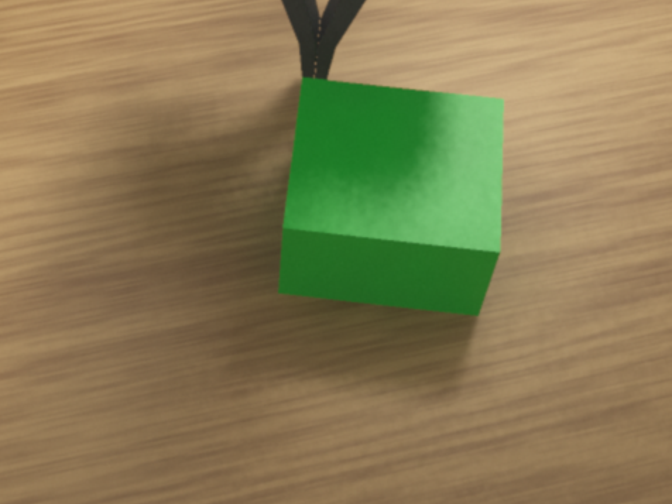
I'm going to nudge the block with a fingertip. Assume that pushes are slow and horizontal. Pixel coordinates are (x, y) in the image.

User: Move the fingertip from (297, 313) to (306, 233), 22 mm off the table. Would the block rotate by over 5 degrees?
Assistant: Yes

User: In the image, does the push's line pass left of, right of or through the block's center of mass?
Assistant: Left of it

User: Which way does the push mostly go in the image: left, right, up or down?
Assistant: up
